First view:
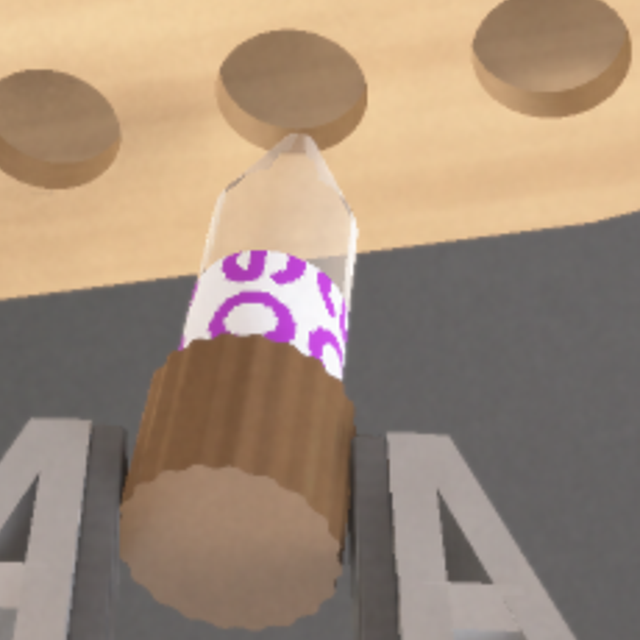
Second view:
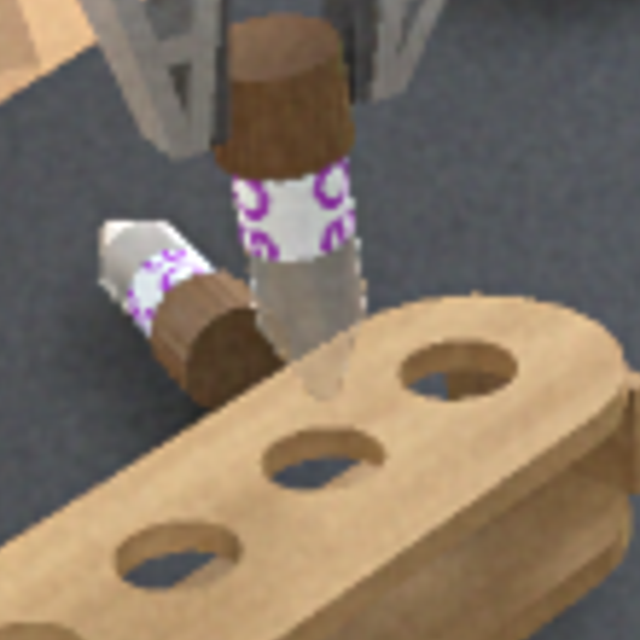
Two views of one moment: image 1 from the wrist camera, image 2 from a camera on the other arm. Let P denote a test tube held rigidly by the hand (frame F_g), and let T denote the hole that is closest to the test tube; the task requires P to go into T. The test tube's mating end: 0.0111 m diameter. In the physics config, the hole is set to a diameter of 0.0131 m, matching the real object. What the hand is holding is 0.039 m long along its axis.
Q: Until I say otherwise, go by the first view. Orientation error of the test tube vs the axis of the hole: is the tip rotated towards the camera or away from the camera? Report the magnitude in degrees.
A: 0°
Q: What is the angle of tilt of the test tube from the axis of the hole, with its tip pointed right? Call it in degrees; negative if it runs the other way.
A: 4
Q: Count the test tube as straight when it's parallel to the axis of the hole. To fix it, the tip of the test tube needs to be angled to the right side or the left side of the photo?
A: It needs to be angled to the left side.
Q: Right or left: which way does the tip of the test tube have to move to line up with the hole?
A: left
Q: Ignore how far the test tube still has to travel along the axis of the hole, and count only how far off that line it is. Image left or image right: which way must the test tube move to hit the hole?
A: Image left
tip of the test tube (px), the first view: [298, 146]
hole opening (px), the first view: [291, 93]
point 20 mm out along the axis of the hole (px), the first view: [279, 253]
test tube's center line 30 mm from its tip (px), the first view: [248, 431]
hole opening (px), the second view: [323, 459]
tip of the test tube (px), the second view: [324, 394]
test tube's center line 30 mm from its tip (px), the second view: [282, 133]
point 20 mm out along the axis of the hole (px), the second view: [307, 287]
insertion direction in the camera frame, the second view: [0.06, 0.81, 0.59]
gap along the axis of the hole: 7.3 mm
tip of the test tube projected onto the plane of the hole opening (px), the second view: [330, 455]
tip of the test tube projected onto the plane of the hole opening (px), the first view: [302, 93]
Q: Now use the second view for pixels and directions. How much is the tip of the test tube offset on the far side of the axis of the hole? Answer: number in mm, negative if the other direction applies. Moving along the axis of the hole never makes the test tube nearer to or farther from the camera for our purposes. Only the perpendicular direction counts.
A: 0.5
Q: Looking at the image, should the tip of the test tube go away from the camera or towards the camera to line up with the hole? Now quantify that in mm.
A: towards, 0.5 mm
